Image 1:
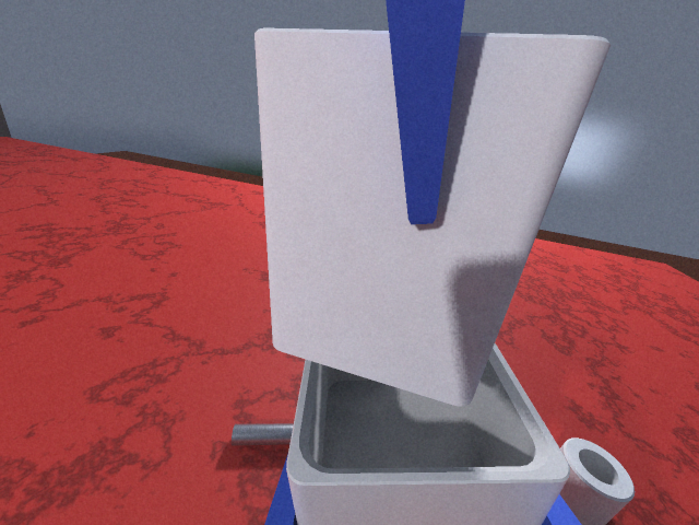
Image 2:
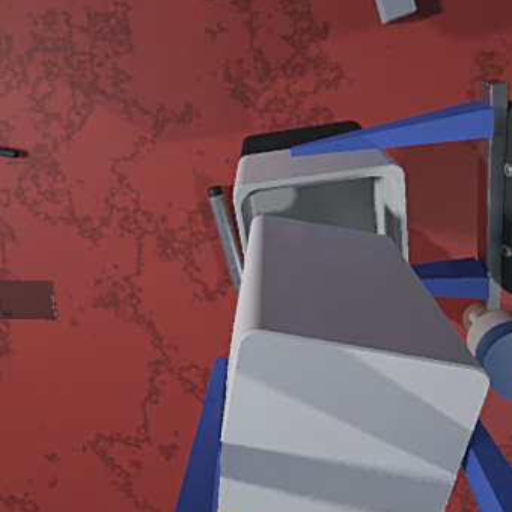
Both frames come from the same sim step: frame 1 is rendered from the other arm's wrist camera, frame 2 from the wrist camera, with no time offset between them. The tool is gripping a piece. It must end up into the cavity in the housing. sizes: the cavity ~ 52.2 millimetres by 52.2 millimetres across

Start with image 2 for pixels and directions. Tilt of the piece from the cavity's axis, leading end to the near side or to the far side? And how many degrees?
5° to the far side
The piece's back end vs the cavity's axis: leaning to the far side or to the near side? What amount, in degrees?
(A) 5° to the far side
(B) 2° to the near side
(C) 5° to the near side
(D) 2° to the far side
C
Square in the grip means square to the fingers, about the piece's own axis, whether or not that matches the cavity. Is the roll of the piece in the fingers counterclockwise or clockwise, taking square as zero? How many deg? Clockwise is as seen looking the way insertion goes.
10° clockwise
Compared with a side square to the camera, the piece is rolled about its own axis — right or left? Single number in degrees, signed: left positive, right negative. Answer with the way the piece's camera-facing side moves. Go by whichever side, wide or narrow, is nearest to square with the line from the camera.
-20
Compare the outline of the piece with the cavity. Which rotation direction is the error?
Clockwise
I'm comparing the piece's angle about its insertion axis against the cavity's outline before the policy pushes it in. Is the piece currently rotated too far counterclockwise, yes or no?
No.
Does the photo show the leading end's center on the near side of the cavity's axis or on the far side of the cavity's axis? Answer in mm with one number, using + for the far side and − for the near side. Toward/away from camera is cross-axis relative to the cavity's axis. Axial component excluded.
+5.7
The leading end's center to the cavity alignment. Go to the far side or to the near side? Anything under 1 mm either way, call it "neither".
near side
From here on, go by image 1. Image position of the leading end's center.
(384, 316)
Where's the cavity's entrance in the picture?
(406, 367)
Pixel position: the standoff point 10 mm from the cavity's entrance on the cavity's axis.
(409, 341)
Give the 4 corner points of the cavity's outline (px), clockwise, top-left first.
(324, 313), (465, 311), (549, 460), (304, 463)
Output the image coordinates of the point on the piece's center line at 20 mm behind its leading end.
(393, 255)
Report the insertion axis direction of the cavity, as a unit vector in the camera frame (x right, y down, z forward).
[0.01, 0.89, 0.46]
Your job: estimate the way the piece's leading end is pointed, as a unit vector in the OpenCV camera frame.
[-0.08, 0.88, 0.46]
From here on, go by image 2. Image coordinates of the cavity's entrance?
(324, 250)
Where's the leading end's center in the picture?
(310, 288)
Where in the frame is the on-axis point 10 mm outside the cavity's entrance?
(328, 265)
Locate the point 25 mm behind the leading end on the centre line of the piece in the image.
(318, 333)
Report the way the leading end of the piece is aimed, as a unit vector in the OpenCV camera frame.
[0.06, -0.24, 0.97]
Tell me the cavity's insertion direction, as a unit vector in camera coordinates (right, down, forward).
[0.04, -0.33, 0.94]
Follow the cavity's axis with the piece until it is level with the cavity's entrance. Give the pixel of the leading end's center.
(306, 267)
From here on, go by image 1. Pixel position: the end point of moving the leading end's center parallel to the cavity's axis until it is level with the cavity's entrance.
(382, 349)
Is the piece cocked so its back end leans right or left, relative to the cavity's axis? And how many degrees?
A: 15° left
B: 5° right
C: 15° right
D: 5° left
B
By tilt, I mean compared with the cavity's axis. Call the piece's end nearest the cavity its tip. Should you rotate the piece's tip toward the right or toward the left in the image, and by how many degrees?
Toward the right, 5°
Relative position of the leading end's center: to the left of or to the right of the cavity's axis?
left
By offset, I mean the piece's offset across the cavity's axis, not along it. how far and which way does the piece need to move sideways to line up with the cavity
7.5 mm right
